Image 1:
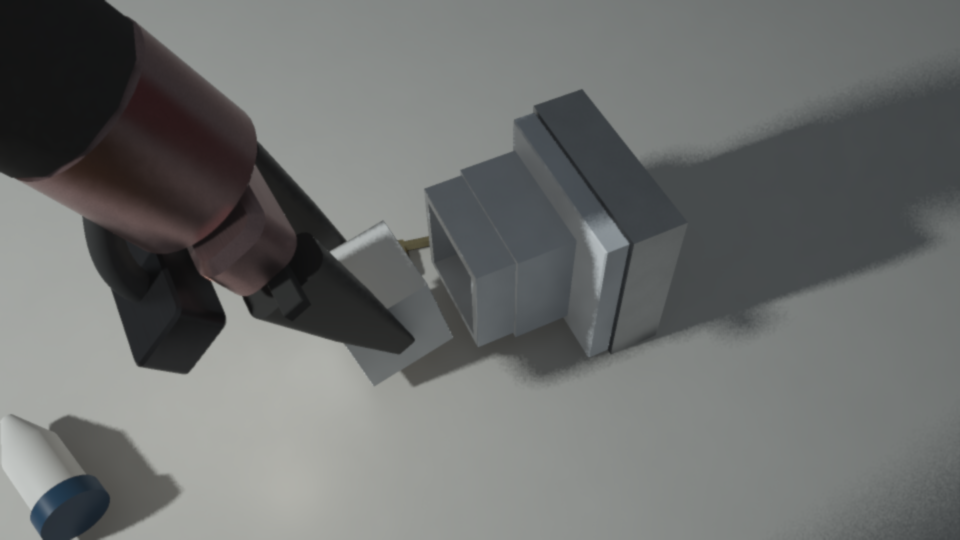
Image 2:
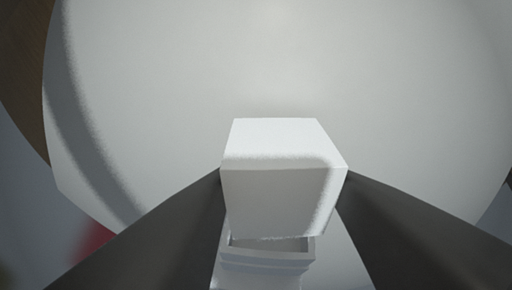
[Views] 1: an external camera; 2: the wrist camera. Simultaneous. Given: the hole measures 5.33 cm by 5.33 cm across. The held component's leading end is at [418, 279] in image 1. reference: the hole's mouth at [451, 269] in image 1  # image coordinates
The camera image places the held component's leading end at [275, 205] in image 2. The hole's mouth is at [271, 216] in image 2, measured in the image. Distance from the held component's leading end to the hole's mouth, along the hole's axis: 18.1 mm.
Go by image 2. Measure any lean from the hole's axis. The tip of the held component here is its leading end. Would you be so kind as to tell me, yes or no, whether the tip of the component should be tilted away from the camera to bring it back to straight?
Yes

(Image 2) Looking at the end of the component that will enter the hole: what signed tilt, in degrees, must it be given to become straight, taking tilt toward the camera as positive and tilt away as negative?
-9.2°

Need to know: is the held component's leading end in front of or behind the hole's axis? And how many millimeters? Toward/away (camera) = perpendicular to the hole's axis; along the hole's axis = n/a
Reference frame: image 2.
in front, 1 mm

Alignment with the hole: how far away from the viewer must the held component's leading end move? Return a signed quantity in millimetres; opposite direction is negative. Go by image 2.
1

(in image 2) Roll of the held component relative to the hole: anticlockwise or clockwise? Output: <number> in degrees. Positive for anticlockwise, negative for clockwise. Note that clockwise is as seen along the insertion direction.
5.0

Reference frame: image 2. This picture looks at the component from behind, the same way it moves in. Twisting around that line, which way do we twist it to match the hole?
Clockwise.

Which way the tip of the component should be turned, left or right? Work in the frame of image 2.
It should be turned to the left.

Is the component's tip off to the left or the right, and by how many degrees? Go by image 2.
The right, 7.0°
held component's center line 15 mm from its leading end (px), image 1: [394, 294]
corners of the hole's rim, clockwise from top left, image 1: [428, 202], [471, 277], [473, 334], [434, 262]
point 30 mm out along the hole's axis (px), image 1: [398, 289]
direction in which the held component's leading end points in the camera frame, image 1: [0.85, -0.52, 0.13]
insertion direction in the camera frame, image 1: [0.91, -0.35, 0.24]
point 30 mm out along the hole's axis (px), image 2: [277, 193]
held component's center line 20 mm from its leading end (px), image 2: [277, 182]
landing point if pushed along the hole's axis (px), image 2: [272, 217]
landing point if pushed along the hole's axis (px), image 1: [450, 267]

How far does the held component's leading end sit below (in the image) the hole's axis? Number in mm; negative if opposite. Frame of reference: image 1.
-1
